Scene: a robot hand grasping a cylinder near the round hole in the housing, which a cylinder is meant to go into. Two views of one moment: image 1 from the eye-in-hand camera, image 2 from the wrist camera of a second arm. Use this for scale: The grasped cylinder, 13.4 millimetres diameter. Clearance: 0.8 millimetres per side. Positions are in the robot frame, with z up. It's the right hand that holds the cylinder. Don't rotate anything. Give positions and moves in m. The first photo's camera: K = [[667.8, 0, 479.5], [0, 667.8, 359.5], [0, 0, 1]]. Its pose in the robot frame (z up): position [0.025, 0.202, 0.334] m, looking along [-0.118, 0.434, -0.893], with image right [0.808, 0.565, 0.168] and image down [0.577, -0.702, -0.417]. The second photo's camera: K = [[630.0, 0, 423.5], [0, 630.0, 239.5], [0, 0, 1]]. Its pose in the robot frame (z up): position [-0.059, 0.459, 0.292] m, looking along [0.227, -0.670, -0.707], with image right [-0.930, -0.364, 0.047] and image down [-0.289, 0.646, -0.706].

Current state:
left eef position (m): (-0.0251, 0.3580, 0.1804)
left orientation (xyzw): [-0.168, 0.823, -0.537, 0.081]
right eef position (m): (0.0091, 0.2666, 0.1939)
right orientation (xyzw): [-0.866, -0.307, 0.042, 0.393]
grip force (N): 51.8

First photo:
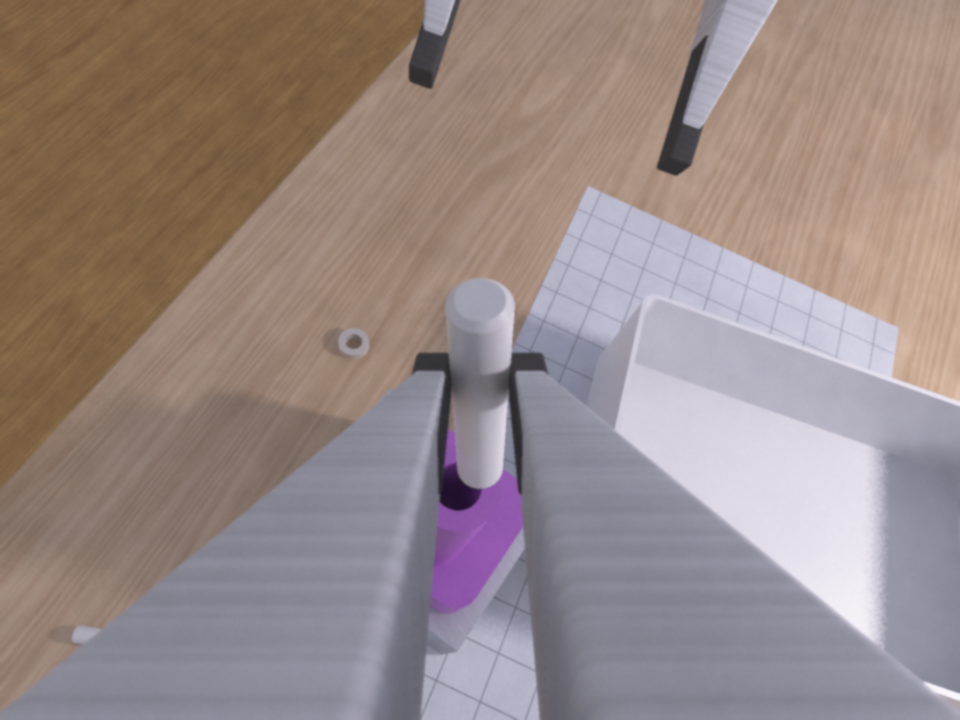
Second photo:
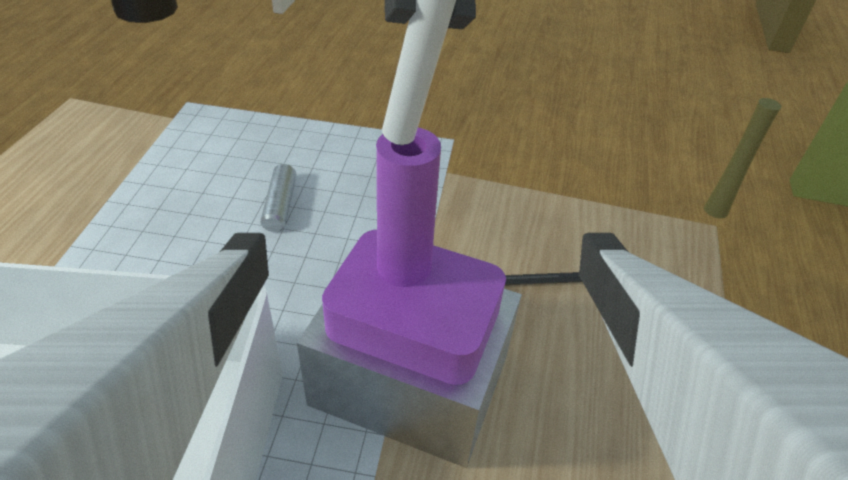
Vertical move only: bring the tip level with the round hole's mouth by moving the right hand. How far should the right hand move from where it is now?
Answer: (0.0000, 0.0000, -0.0079)

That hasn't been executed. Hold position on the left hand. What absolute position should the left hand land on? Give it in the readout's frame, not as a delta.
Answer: (-0.0251, 0.3580, 0.1804)
